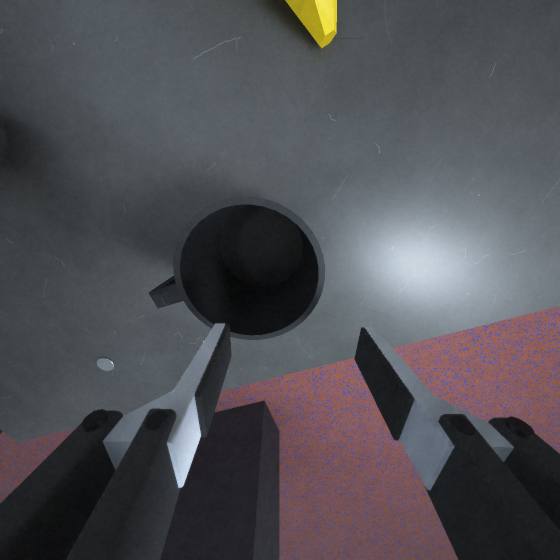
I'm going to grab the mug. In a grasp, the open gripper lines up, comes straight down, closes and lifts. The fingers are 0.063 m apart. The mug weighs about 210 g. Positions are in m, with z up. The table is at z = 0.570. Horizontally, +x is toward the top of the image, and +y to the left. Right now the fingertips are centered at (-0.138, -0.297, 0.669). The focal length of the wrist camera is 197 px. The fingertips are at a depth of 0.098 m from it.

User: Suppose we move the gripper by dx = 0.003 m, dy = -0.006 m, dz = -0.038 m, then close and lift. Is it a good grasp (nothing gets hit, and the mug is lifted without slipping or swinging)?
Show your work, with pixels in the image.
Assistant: Open fingertips: (252, 300) and (345, 303)
Their height above the table: 0.062 m
Way in: clear.
The fingers overlap it by 0.019 m from their tips.
Width at the pads: 0.018 m
Once gripped, the pads press on it about 10° from head-on.
Weight: about 210 g
Center of mass: (250, 258), 0.041 m horizontally from the middle of where it's gripped
The pads can hold that.
Answer: Yes

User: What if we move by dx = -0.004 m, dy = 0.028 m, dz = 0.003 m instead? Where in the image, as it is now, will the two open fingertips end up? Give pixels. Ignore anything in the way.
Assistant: (171, 350) and (301, 353)

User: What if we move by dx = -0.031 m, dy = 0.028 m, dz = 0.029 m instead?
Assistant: (154, 447) and (305, 449)

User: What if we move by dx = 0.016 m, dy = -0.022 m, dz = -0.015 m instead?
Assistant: (275, 298) and (391, 301)
